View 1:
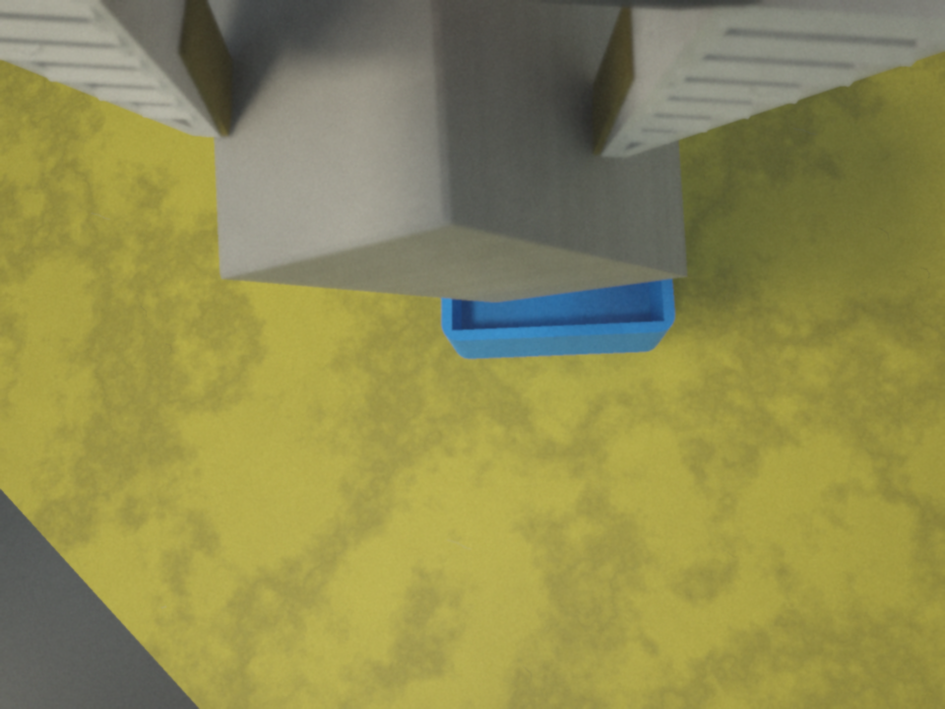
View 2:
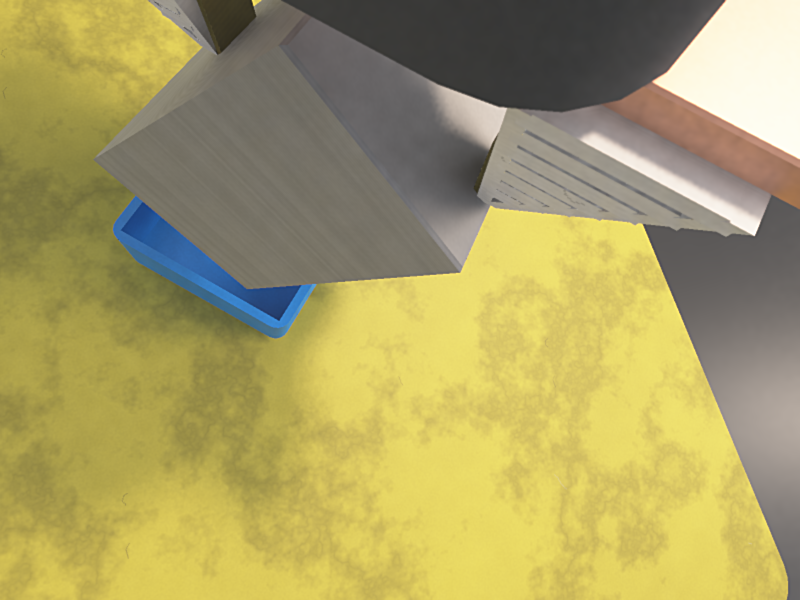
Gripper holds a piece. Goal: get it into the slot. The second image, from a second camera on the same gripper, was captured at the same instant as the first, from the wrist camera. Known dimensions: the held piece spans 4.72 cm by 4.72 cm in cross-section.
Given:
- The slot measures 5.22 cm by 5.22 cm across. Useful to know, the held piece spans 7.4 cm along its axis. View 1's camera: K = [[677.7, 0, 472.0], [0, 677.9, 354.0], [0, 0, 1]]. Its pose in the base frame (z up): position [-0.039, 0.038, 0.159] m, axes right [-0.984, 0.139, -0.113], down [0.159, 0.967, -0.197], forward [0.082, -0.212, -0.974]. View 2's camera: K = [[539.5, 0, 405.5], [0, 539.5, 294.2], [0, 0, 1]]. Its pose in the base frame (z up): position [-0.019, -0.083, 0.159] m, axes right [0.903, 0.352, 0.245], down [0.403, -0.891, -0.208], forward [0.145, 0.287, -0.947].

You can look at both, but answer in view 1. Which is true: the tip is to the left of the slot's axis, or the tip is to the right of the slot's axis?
right
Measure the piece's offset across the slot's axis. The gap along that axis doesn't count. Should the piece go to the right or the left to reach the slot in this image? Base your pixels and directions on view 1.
The left
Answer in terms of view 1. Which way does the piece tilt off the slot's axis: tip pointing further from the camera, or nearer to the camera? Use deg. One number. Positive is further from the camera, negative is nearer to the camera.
14
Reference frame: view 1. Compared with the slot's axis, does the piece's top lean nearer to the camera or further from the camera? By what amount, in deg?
nearer, 14 deg
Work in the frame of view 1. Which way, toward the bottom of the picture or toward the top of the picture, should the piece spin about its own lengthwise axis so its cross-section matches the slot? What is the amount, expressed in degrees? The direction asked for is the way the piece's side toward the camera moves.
up, 2 deg
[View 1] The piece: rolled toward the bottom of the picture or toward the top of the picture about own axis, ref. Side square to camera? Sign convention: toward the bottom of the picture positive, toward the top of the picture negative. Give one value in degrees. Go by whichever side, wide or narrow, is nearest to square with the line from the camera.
-30
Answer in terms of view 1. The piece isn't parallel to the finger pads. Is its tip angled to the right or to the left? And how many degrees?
right, 42 deg
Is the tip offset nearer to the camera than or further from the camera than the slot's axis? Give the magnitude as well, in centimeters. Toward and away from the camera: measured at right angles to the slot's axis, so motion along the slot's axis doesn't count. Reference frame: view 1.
further, 0.07 cm
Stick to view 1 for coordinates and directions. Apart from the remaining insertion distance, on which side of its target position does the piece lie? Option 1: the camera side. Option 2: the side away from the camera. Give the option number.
2
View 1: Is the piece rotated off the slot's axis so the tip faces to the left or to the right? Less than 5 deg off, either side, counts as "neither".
right
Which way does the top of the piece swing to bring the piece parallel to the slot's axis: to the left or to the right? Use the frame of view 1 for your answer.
right
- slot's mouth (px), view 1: (552, 226)
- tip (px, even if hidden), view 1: (577, 185)
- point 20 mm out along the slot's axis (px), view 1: (552, 192)
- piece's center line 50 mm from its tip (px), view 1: (425, 127)
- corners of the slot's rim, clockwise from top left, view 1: (449, 140), (649, 125), (664, 321), (451, 330)
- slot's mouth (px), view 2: (249, 206)
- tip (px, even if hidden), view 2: (228, 166)
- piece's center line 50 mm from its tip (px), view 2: (351, 117)
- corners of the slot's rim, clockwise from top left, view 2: (222, 99), (363, 186), (279, 321), (120, 230)
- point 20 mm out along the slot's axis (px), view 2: (247, 180)
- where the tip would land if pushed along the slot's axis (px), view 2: (233, 198)
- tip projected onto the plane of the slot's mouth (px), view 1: (574, 224)
